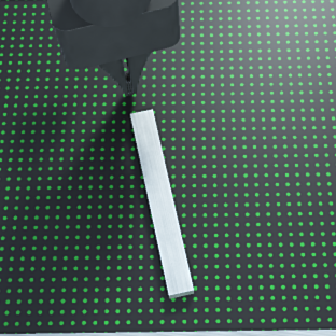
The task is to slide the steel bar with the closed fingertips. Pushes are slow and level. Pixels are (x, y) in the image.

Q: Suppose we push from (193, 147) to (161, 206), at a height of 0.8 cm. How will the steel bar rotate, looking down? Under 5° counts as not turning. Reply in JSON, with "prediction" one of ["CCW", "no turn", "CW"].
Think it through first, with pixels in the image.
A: In the image, it goes mostly down.
The center of mass is at (160, 200).
The push's line passes through the center of mass.
Pushing down, through the center of mass, slides it with almost no turn.
Answer: {"prediction": "no turn"}
